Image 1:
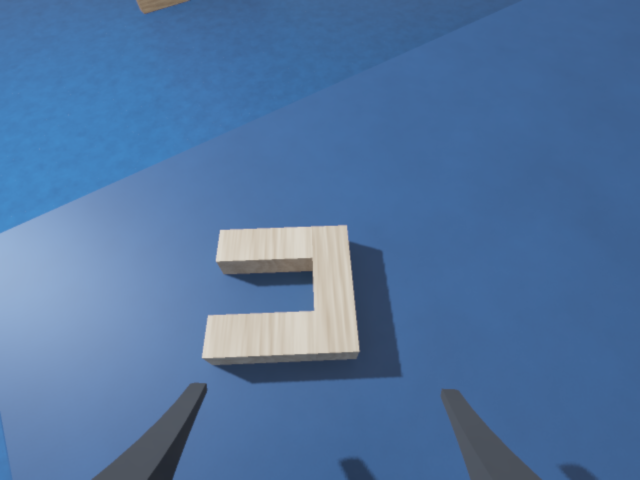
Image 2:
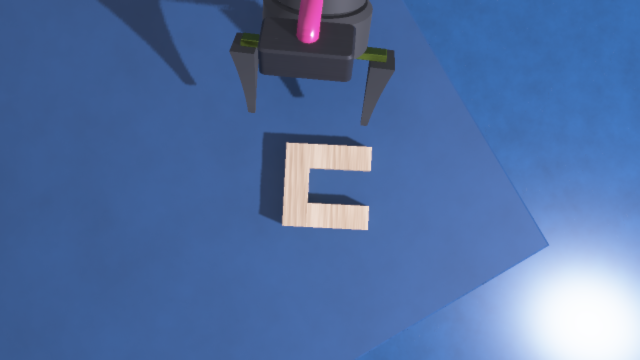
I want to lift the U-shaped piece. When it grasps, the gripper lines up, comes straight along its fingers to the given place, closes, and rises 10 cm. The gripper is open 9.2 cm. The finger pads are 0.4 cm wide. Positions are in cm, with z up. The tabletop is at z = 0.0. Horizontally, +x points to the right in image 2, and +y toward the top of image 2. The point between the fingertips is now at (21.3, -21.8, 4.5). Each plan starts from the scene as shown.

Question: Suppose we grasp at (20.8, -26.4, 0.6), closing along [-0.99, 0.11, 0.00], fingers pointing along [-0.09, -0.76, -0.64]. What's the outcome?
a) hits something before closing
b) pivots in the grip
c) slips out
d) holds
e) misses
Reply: a

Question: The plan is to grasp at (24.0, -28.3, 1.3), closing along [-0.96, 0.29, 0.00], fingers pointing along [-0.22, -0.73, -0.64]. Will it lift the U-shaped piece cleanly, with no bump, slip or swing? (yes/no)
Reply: no

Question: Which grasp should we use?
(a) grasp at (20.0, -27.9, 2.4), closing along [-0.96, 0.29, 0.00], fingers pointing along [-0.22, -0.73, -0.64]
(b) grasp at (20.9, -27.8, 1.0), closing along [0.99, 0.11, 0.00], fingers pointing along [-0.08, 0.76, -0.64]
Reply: (b)
